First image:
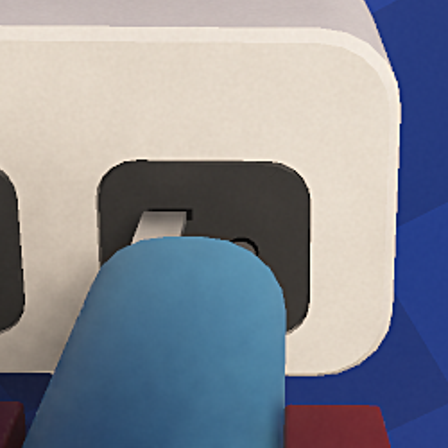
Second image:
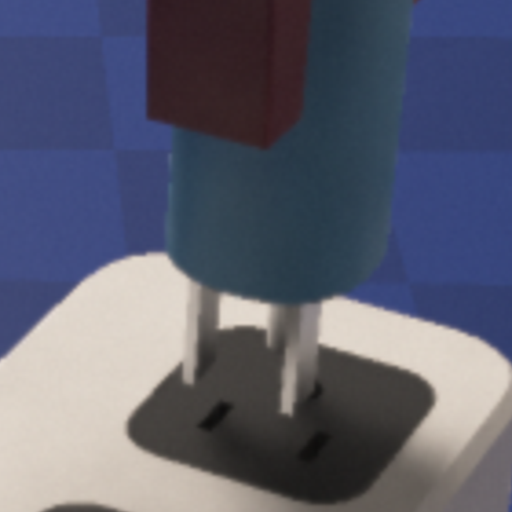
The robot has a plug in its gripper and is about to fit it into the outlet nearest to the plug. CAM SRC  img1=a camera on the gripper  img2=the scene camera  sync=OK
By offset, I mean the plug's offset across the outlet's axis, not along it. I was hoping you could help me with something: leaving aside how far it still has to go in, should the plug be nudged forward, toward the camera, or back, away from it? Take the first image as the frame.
back
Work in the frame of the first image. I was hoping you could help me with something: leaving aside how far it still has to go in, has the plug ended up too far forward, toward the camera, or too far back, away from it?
forward
